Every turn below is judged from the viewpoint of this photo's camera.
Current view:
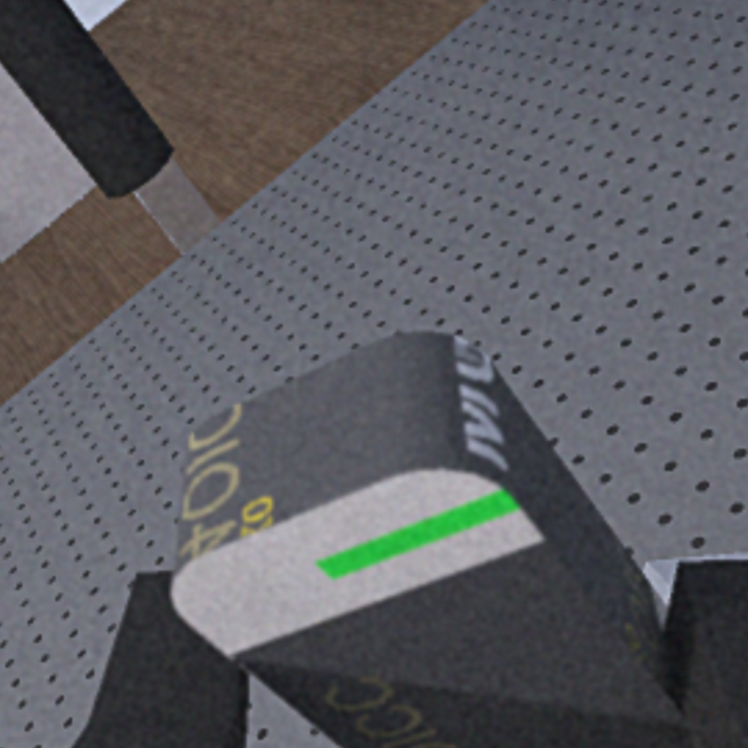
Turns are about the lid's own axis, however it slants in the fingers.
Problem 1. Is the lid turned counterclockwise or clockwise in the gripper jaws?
Counterclockwise
